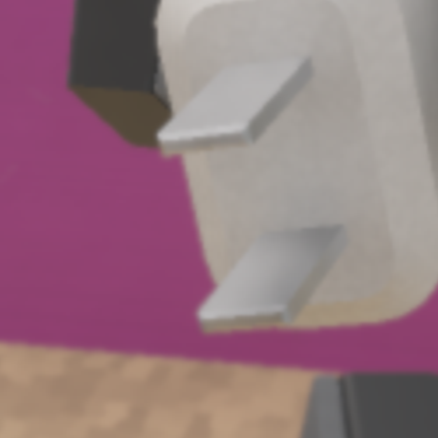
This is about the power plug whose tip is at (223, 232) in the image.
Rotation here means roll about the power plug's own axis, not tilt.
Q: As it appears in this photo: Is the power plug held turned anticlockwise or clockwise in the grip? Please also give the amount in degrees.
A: anticlockwise, 13 degrees

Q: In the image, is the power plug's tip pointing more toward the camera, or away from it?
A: toward

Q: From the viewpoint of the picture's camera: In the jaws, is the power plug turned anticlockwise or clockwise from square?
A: anticlockwise
